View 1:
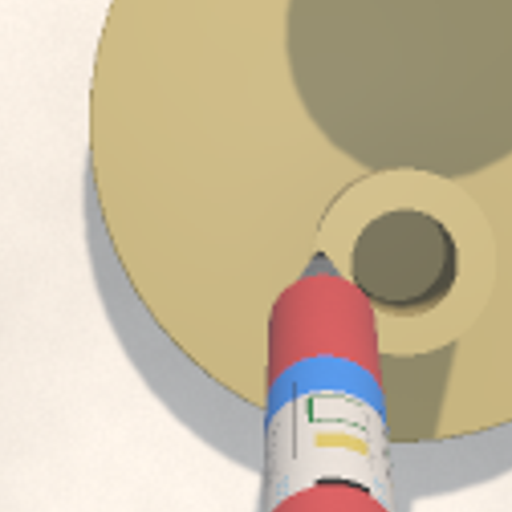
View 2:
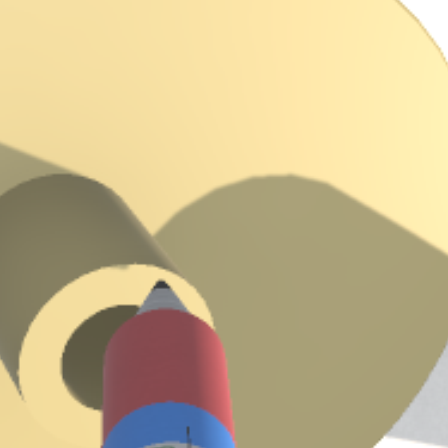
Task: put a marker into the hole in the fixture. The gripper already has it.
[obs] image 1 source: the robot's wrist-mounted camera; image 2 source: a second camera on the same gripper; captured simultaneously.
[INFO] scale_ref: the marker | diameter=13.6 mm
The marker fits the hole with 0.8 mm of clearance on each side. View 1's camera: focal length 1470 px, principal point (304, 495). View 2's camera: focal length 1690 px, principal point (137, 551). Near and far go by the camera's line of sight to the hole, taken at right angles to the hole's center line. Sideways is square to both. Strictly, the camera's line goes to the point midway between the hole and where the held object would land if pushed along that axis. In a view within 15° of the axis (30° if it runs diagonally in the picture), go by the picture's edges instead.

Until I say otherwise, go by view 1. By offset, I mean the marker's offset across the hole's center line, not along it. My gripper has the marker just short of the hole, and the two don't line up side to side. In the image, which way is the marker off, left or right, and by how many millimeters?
Left, 12.0 mm
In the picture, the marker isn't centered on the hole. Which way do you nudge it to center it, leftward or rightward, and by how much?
Rightward, 12.0 mm
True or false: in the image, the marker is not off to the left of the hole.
False
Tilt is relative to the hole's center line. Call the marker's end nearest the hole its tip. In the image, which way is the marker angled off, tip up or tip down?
Tip up
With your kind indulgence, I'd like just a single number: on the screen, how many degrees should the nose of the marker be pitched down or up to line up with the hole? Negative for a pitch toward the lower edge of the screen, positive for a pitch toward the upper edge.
-18°
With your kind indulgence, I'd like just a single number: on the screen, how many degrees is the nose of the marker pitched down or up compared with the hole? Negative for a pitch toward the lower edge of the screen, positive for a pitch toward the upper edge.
+18°
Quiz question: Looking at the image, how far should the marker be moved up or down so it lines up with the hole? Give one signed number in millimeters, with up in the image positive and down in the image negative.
-1.4 mm
